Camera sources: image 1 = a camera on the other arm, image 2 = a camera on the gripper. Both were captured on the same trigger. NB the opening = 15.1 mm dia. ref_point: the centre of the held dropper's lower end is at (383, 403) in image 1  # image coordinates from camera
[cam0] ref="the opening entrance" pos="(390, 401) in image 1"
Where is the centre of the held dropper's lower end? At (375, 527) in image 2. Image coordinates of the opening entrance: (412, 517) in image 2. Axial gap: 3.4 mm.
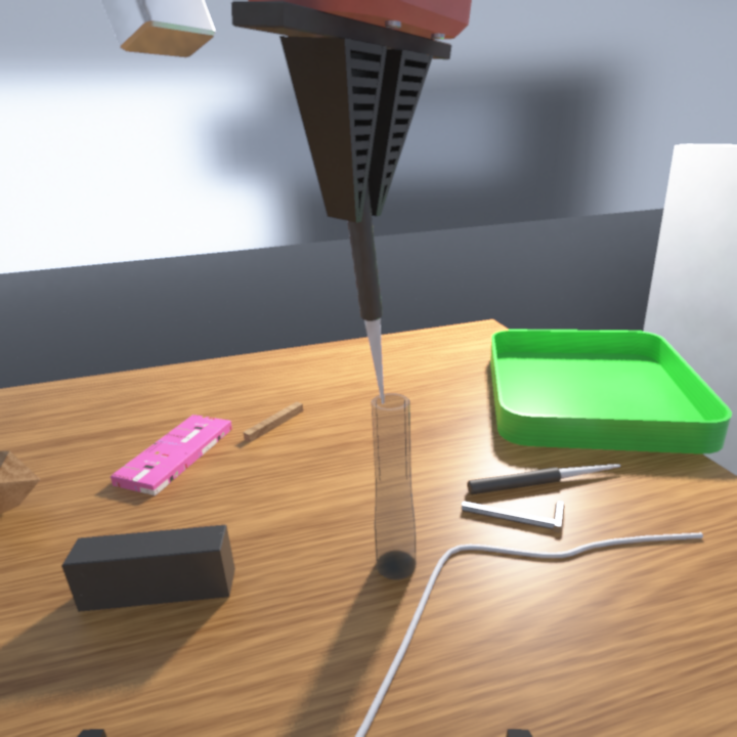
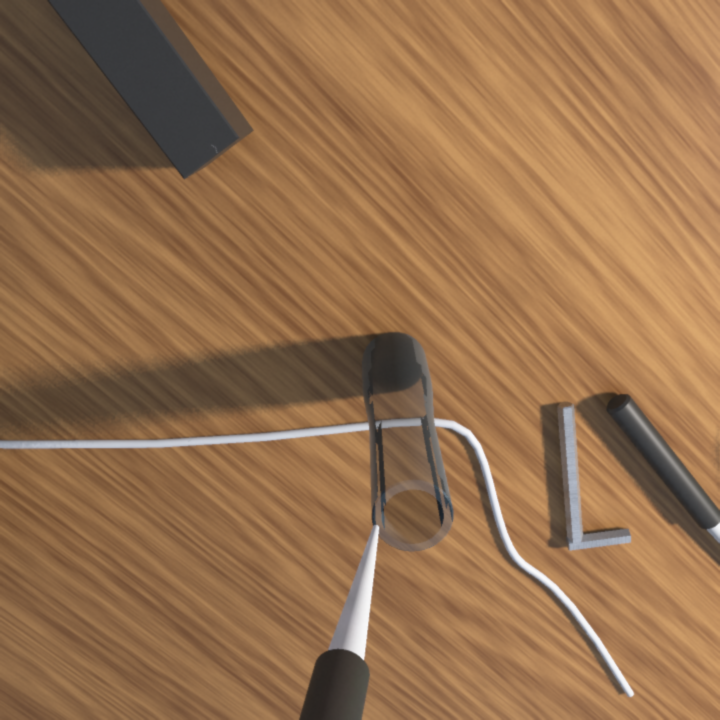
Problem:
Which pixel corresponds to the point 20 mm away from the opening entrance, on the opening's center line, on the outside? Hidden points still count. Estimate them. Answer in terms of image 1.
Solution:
(389, 365)
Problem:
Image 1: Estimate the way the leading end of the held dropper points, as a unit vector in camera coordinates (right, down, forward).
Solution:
[0.12, 0.85, 0.52]
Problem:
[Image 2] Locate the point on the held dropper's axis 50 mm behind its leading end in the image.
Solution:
(340, 678)
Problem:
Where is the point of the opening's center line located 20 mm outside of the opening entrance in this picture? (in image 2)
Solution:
(418, 565)
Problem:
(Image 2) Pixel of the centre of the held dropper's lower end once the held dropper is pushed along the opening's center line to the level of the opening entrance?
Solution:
(375, 519)
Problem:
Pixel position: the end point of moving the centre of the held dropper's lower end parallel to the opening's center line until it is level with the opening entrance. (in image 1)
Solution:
(383, 409)
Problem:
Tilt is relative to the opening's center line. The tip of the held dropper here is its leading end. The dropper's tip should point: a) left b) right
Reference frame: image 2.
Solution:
a
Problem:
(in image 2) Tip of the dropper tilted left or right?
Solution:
Right
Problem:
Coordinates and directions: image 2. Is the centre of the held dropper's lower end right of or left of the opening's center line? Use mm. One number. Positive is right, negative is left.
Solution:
-9.0
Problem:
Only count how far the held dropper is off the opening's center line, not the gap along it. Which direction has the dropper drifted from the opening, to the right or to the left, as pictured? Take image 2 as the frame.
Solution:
It has drifted to the left.
